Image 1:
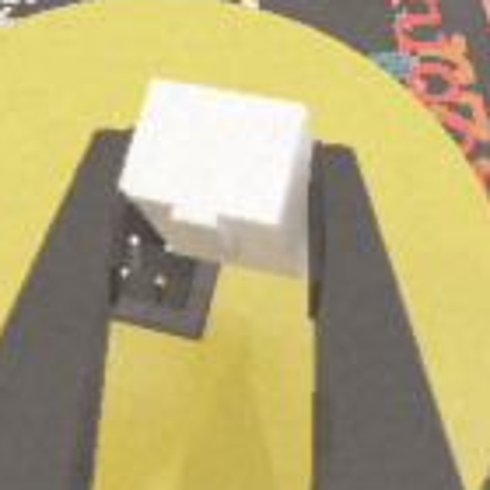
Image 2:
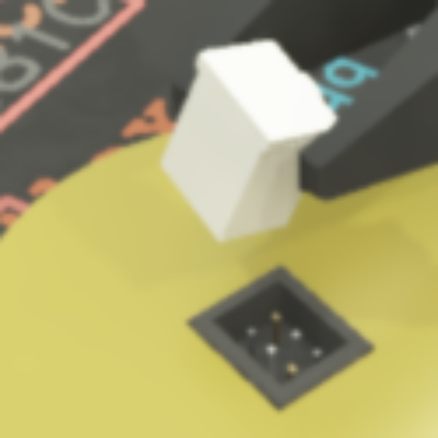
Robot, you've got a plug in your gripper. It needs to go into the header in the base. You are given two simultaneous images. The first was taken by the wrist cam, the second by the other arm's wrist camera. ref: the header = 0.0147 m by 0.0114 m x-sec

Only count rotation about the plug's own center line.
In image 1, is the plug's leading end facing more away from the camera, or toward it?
Away
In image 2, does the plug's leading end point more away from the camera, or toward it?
Away
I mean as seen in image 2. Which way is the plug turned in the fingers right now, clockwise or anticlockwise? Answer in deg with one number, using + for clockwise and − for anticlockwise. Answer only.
12
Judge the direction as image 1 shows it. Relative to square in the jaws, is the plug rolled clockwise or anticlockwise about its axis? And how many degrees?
Clockwise, 12°
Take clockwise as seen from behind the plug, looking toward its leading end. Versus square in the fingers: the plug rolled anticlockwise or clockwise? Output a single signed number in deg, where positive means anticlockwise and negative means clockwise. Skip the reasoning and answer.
-12
